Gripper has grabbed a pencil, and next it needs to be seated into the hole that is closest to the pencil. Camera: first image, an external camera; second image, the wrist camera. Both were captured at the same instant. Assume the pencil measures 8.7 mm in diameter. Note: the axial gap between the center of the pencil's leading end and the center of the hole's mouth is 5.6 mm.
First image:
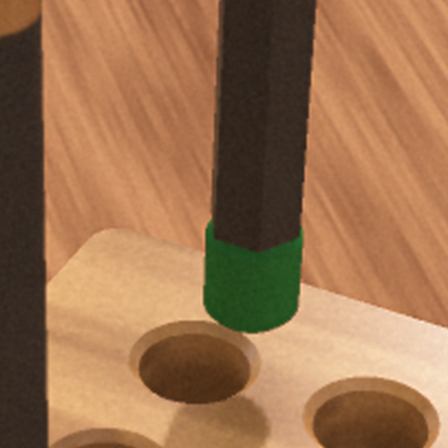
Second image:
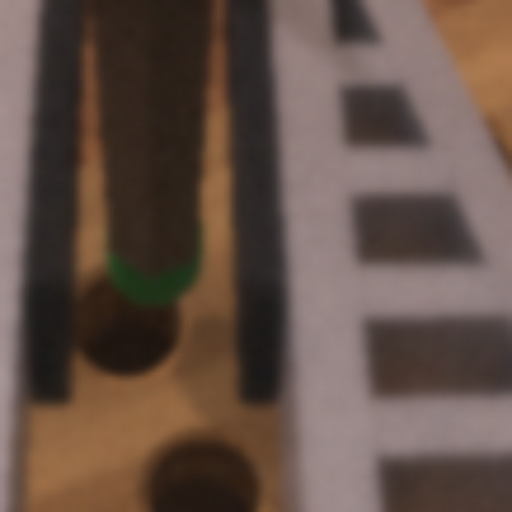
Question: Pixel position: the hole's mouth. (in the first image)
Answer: (194,361)

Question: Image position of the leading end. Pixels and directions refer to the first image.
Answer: (250,310)

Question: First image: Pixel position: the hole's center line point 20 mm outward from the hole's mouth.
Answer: (201,184)

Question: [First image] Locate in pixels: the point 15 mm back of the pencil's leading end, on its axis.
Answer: (257,176)

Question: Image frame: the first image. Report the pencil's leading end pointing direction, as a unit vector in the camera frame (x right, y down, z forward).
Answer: [0.01, 0.77, 0.64]

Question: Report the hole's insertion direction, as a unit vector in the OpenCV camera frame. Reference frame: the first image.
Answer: [0.01, 0.77, 0.64]

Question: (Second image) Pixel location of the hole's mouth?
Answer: (126,321)

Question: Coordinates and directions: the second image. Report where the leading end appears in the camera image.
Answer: (154,262)

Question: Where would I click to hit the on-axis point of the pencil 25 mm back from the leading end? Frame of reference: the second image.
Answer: (154,179)

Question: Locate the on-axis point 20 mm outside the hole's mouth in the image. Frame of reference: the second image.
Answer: (123,265)

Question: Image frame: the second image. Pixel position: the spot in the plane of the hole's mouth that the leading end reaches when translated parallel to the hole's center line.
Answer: (154,277)

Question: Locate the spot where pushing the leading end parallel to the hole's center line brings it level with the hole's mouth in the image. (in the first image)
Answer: (247,357)

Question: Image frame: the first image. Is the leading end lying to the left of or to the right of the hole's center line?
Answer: Right

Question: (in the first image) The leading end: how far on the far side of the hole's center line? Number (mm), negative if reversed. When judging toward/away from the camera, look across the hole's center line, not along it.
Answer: +1

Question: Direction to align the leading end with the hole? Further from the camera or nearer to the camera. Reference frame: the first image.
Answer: Nearer

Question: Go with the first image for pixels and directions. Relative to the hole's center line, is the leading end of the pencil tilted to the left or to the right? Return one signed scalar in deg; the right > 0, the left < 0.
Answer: 0

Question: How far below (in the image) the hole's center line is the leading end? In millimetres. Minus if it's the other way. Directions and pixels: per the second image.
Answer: -4

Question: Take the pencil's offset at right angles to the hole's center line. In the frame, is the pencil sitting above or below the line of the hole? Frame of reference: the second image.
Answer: Above
